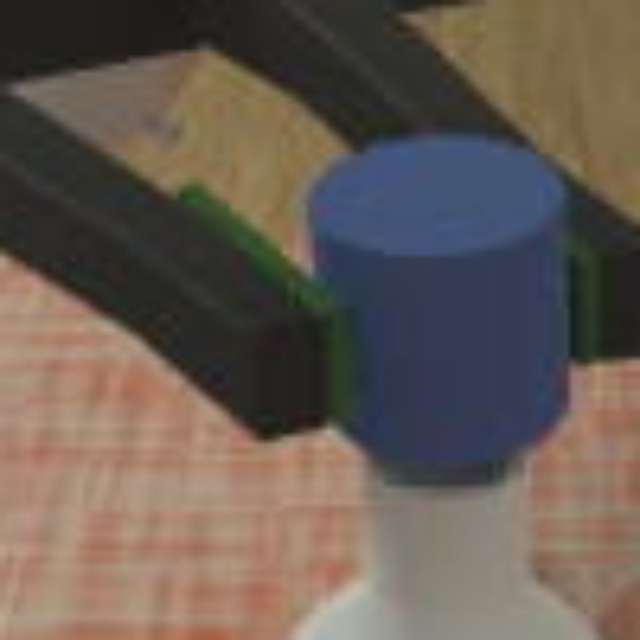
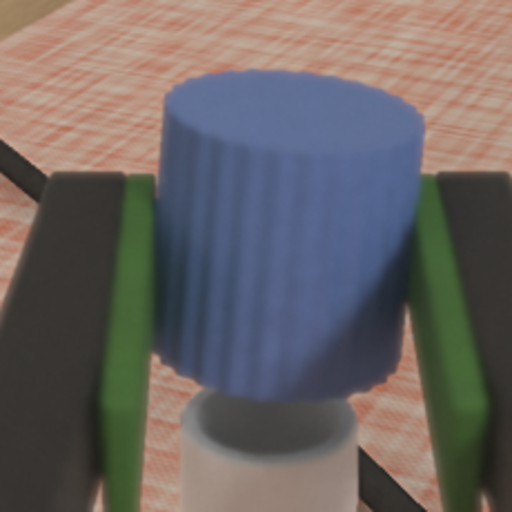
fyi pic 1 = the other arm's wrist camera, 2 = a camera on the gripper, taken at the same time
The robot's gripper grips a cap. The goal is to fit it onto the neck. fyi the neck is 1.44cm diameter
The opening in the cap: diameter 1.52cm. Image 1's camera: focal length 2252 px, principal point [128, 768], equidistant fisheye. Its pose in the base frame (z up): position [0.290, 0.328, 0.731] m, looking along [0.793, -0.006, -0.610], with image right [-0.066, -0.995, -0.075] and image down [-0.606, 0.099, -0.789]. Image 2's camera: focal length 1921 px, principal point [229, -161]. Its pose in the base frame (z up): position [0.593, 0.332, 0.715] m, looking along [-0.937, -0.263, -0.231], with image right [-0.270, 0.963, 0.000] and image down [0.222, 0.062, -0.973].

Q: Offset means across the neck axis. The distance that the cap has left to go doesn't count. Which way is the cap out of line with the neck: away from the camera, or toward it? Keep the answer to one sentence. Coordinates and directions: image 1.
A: It is out of line toward the camera.
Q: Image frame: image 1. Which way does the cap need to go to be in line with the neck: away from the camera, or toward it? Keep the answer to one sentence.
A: It needs to go away from the camera.
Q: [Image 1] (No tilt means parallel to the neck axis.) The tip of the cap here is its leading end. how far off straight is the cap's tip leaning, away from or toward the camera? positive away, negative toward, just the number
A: +5°
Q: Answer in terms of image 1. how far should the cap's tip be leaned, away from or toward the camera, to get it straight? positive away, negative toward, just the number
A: -5°
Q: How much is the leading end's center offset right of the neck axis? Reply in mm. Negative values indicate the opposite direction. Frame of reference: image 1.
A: 0.2
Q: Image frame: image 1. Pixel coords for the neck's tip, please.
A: [447, 453]
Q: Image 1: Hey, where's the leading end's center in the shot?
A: [449, 398]
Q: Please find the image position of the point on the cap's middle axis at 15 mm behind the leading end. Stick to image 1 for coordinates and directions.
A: [439, 243]
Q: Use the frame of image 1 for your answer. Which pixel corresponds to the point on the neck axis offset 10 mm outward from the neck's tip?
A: [447, 350]
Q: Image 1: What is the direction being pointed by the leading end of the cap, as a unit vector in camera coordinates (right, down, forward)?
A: [0.13, 0.73, 0.66]
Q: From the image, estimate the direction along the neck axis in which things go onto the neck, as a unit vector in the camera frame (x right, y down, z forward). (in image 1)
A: [0.07, 0.79, 0.61]
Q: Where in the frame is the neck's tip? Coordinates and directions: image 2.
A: [269, 416]
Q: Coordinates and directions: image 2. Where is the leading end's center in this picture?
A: [273, 342]
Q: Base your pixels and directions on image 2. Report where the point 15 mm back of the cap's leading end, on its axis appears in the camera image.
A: [289, 165]
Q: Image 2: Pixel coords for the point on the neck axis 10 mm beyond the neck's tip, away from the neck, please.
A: [269, 302]
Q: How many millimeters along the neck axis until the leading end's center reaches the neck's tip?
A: 6.0 mm
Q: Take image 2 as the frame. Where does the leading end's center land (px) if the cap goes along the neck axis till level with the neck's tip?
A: [272, 409]
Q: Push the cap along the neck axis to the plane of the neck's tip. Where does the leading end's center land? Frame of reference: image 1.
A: [449, 459]
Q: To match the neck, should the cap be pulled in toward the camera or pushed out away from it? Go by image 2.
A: Pulled in
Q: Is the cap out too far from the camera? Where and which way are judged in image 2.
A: Yes
